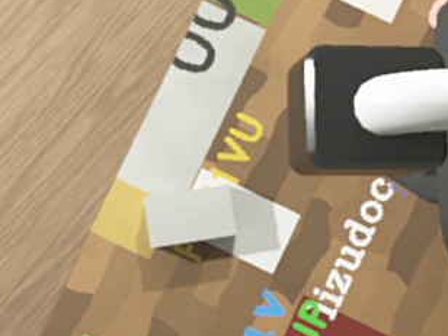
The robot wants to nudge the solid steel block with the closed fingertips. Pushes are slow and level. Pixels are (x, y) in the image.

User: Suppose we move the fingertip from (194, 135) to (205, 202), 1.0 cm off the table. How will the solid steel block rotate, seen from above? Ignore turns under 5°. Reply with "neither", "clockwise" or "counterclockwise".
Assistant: clockwise
